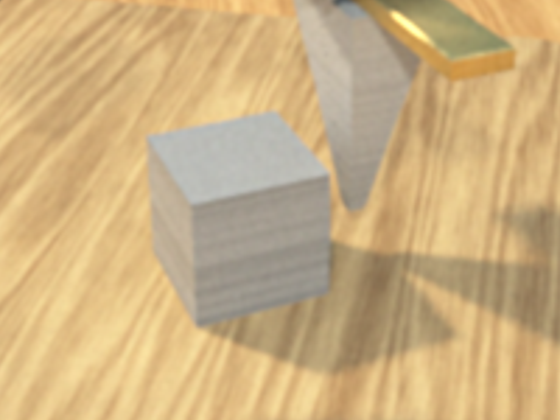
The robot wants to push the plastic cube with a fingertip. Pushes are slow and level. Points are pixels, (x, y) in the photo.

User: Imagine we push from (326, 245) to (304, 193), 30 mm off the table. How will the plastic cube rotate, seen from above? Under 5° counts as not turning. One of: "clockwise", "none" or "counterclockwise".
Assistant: counterclockwise
